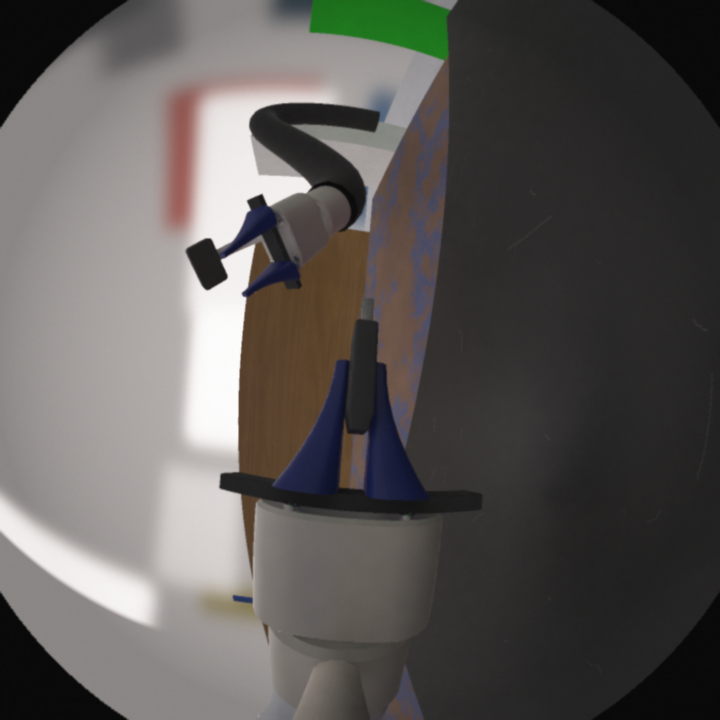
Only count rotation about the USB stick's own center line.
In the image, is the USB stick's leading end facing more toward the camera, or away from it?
away
